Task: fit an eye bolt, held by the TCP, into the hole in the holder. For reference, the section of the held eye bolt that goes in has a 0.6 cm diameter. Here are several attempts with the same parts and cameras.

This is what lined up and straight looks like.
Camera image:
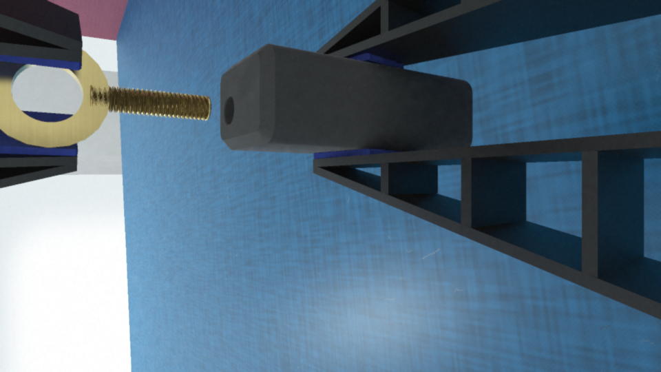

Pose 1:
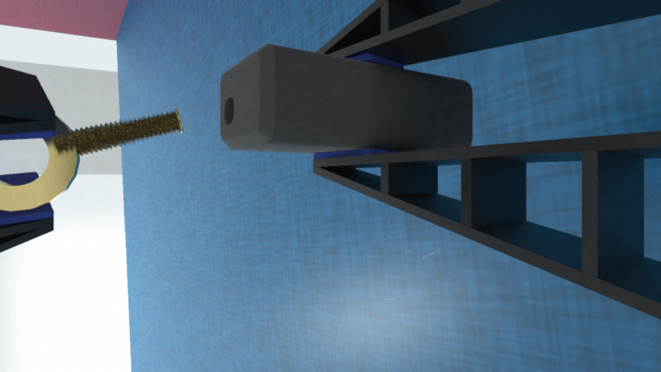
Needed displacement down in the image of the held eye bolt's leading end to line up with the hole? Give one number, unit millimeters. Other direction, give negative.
-3.3

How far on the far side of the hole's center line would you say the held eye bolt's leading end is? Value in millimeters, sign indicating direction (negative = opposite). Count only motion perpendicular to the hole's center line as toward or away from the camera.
-3.9

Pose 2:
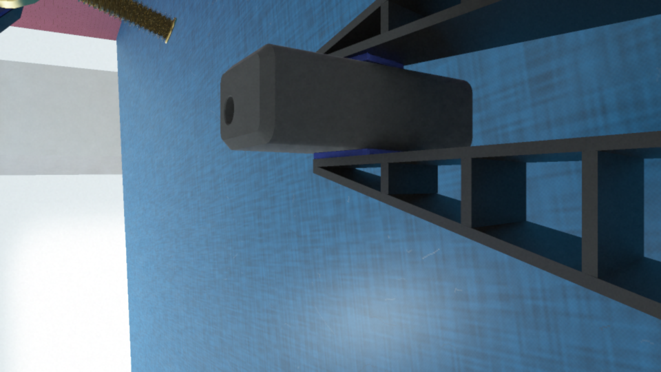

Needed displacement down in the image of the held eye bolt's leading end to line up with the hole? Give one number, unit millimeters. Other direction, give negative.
15.8

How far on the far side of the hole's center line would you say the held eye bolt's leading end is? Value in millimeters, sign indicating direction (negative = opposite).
-5.7

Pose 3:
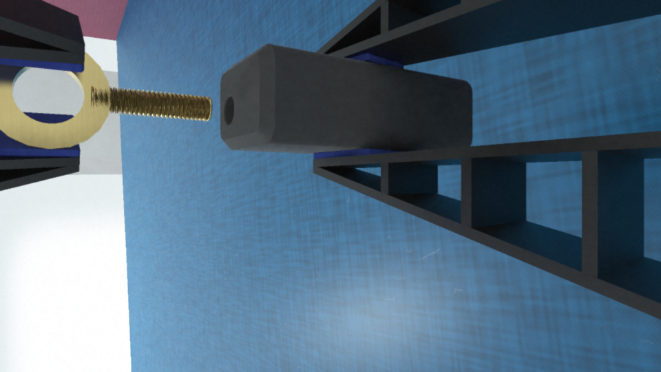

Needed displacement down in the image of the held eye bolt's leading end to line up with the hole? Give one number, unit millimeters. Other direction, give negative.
-0.2

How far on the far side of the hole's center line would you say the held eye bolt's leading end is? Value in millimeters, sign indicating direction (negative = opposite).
-0.3

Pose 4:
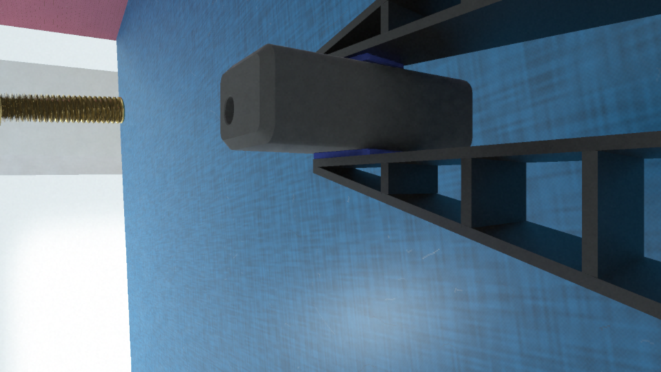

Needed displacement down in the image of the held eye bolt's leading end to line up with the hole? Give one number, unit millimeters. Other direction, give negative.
-2.2

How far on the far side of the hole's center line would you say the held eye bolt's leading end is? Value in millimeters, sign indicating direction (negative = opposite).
1.3

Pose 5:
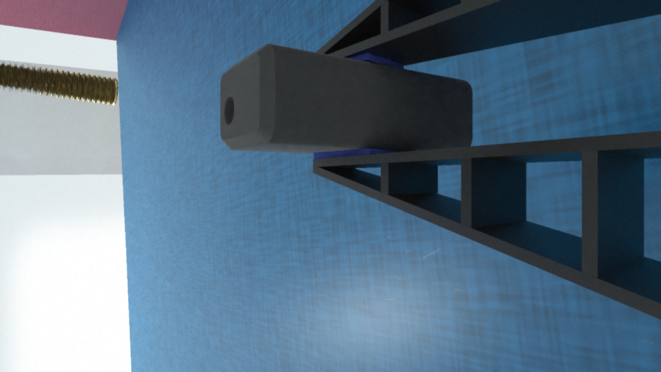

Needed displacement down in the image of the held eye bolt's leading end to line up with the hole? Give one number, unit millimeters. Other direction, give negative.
1.6

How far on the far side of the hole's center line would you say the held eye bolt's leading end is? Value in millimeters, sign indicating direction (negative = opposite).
-0.3

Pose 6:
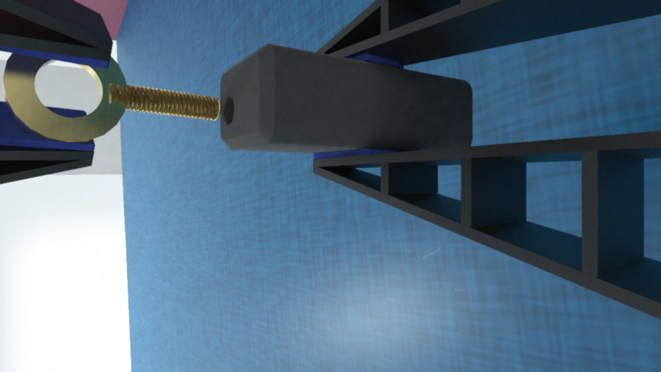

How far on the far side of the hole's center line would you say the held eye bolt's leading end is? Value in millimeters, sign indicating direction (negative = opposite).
4.0

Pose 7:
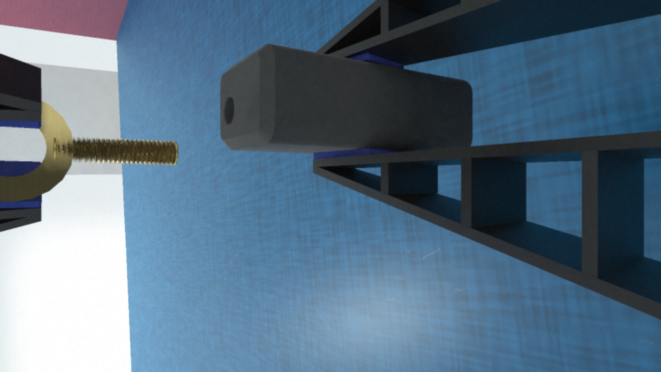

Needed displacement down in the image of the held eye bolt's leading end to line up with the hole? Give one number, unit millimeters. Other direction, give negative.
-11.3

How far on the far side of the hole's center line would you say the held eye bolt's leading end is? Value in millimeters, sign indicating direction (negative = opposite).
3.4
